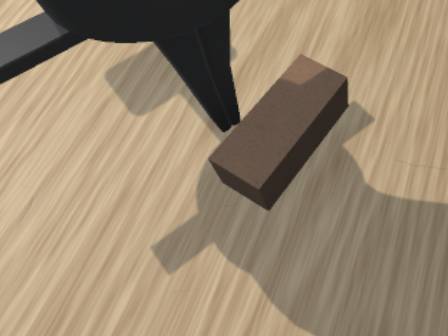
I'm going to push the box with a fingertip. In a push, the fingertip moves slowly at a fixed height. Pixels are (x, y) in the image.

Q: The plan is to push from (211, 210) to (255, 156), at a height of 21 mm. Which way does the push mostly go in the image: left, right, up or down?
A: up

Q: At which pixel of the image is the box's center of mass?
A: (285, 129)

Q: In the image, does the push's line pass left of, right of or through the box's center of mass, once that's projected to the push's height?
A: Through it

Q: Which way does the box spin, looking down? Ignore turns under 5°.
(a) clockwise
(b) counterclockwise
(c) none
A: c
